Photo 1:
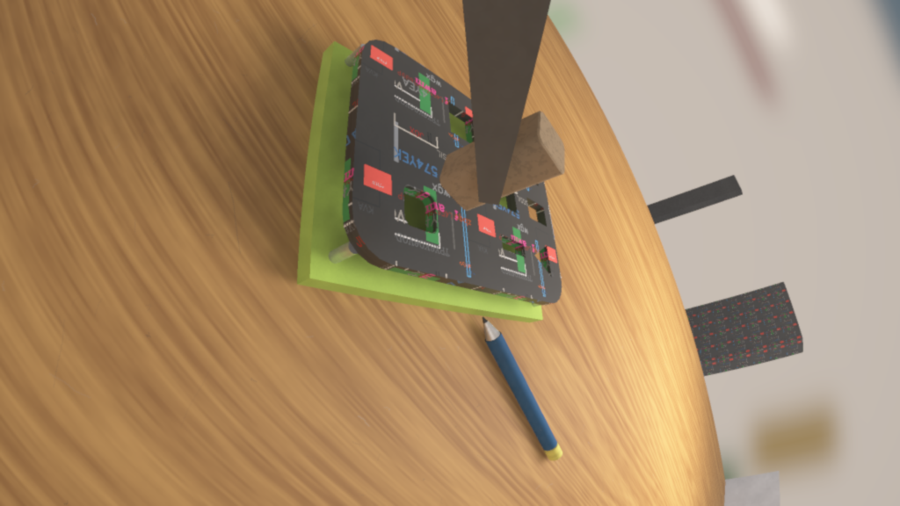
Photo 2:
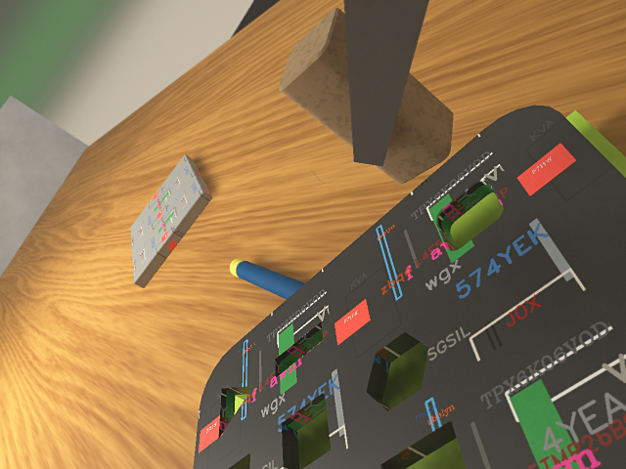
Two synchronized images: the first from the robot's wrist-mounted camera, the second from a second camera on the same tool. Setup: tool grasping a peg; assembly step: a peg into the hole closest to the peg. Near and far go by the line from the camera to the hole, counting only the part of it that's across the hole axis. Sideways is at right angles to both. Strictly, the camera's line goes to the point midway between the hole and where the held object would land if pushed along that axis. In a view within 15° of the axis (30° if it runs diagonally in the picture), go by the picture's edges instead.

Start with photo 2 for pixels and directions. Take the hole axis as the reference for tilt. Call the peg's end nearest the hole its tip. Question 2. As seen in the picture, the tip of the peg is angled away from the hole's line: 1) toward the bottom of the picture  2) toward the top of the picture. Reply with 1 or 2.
2

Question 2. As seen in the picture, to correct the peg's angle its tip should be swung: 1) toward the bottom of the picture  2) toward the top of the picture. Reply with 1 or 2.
1

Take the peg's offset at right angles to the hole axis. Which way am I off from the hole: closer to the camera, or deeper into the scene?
Closer to the camera.

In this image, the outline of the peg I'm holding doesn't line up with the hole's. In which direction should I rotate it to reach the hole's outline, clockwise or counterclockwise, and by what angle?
Counterclockwise, 23°.

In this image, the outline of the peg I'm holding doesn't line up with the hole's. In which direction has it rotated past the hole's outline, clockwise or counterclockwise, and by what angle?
Clockwise, 23°.

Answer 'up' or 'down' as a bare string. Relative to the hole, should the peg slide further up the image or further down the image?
down

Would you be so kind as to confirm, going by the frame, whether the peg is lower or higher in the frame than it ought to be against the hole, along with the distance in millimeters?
Higher, 5 mm
